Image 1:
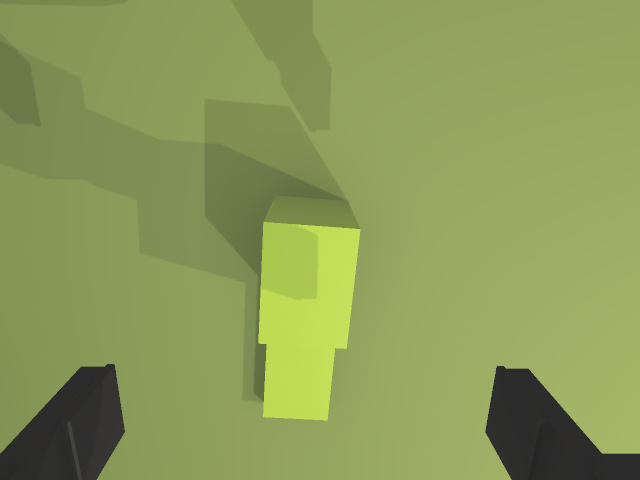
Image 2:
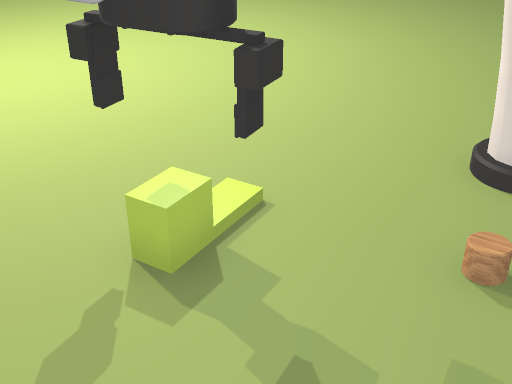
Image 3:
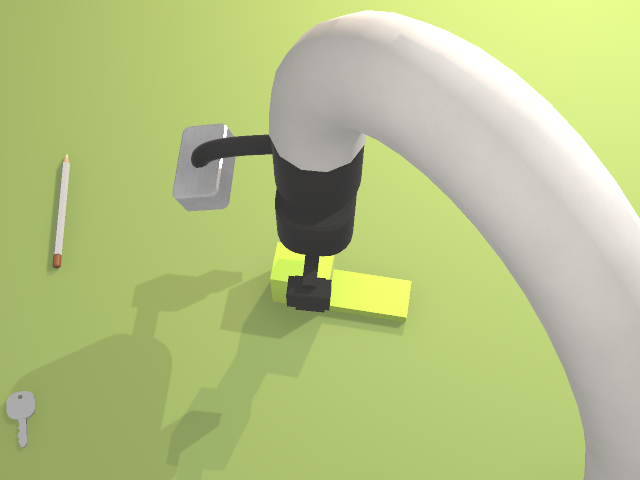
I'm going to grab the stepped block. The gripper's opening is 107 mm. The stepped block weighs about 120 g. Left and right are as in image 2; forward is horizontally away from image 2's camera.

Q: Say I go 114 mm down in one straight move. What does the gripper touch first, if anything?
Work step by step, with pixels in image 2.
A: Path of the gripper's tip: (175, 117) to (184, 254)
Height above the table: 100 mm to -14 mm
After 100 mm, a finger hits the table at (117, 228).
Answer: The table
